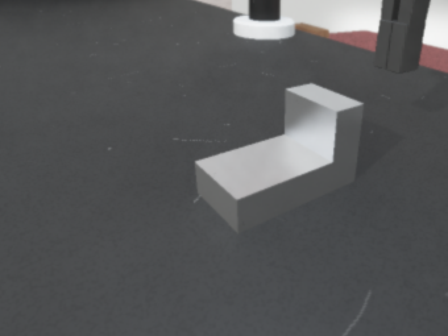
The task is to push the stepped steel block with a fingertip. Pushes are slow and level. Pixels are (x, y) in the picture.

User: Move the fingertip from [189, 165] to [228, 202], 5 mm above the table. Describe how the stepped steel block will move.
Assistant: It slides, and turns counterclockwise by about 35° (seen from above).
